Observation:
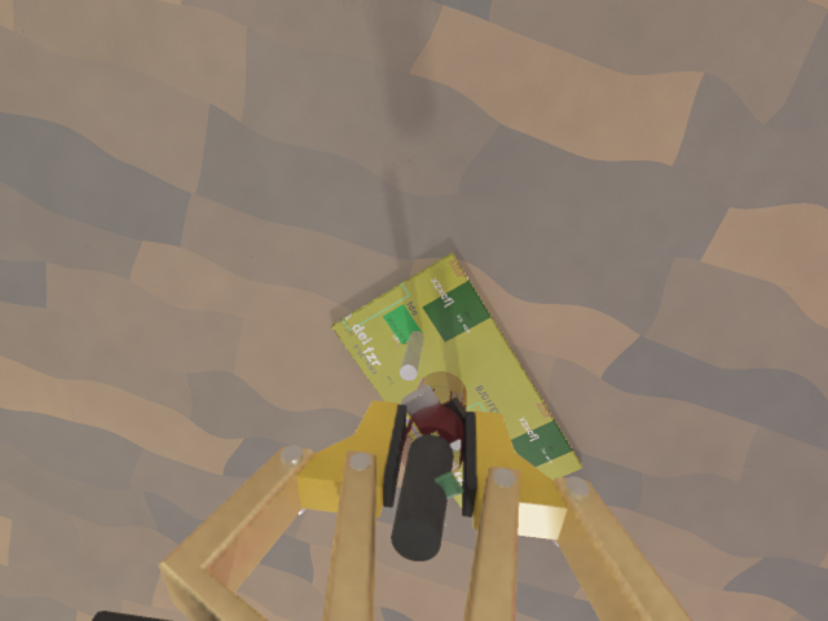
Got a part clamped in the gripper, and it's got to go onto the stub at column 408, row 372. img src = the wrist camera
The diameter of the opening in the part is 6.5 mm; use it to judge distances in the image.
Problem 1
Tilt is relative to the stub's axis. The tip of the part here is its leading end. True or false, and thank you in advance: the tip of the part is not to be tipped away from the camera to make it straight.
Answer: True
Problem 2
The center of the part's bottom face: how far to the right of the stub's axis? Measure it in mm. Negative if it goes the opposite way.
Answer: 12
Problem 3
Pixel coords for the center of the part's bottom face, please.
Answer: x=441, y=394
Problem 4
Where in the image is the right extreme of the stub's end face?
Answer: x=417, y=374
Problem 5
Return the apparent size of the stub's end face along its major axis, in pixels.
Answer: 17 px
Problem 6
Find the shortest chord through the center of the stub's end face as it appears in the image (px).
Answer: 15 px
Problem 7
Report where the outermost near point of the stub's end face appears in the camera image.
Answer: x=409, y=365
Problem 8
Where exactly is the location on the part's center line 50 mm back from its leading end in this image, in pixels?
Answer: x=422, y=502
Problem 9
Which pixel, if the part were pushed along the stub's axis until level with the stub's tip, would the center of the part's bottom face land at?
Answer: x=443, y=377
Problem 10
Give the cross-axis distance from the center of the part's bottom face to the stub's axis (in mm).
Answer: 12 mm
